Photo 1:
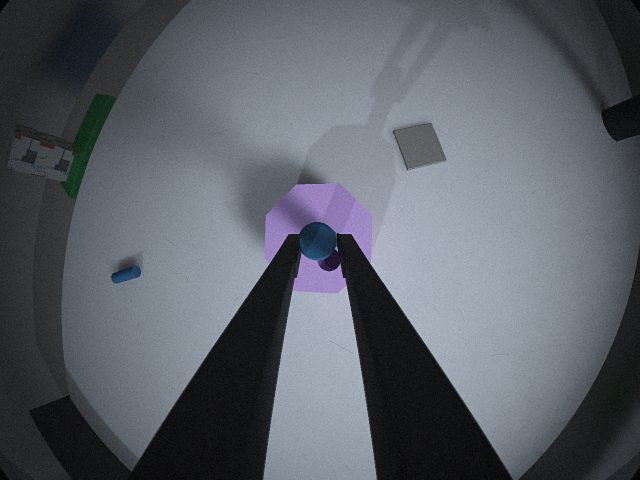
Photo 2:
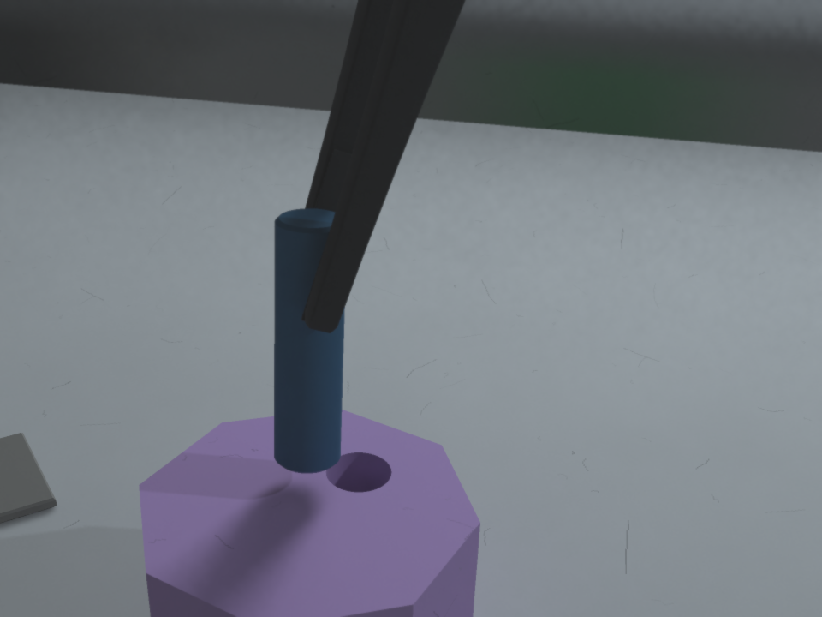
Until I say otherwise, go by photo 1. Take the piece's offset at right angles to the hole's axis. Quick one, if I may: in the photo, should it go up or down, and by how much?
Down, 11.7 mm
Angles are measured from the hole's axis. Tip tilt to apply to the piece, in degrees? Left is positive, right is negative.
-5°
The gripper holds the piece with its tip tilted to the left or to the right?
The tip is tilted to the left.
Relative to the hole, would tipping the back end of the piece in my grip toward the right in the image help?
No
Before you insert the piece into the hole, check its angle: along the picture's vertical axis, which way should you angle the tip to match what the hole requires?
Down
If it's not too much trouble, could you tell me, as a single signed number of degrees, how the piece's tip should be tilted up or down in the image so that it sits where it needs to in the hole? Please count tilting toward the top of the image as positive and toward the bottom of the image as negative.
-3°
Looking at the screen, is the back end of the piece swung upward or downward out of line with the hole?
downward
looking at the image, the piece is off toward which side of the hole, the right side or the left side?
the left side
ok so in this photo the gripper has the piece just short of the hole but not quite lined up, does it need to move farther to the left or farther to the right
farther to the right
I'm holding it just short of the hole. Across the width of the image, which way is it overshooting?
To the left.
